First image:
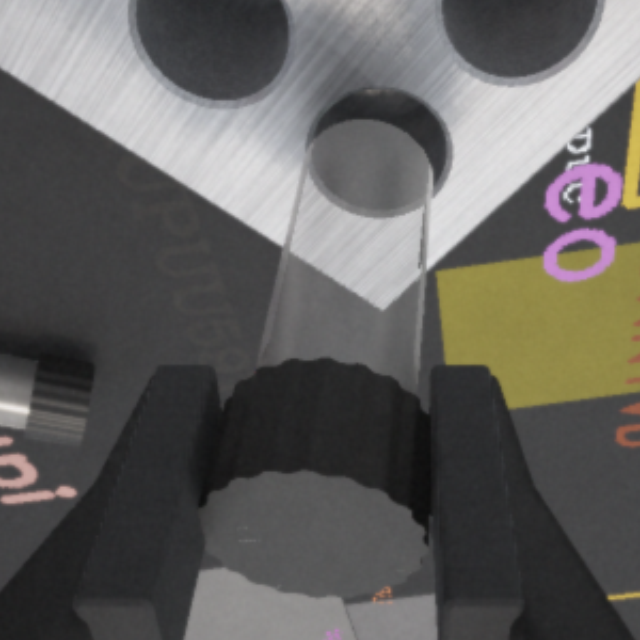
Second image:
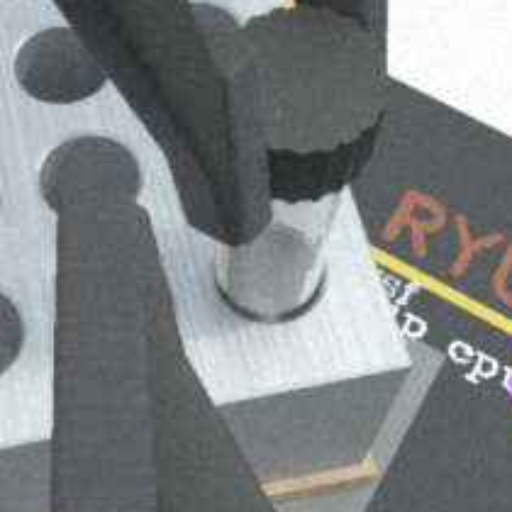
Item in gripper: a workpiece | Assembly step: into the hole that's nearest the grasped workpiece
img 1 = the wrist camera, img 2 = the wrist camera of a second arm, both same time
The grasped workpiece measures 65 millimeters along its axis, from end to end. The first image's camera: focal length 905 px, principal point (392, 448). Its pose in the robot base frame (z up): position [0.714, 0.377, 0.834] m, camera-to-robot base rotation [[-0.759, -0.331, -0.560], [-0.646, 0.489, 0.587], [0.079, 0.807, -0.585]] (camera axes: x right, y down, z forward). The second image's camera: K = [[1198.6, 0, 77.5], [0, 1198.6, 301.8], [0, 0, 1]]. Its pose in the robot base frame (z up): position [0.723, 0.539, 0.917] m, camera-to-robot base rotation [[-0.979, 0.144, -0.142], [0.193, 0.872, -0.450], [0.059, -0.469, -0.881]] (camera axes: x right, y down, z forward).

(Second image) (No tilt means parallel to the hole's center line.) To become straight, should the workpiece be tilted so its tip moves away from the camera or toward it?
It should be tilted so its tip moves toward the camera.
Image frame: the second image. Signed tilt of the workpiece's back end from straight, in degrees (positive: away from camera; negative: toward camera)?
-4.4°
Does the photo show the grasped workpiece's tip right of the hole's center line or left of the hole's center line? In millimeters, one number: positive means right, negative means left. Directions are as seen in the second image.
0
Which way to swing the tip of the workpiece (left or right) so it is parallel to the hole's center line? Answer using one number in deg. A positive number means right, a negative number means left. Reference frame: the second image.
-0.6
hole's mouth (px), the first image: (379, 156)
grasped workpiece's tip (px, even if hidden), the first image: (367, 174)
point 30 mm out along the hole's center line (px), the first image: (377, 285)
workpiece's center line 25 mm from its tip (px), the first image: (350, 286)
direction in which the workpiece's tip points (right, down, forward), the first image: [0.07, -0.78, 0.62]
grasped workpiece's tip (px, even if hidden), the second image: (267, 268)
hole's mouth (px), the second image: (269, 272)
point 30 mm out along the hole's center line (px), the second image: (286, 189)
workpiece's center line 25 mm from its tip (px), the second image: (278, 207)
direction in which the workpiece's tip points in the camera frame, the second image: [0.07, 0.39, 0.92]
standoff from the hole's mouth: 4 mm
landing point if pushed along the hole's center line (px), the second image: (265, 279)
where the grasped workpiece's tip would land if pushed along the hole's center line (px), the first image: (368, 158)
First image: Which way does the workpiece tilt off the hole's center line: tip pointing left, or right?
right
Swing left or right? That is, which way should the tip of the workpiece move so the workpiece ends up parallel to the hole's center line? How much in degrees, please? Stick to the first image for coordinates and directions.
4.2° left
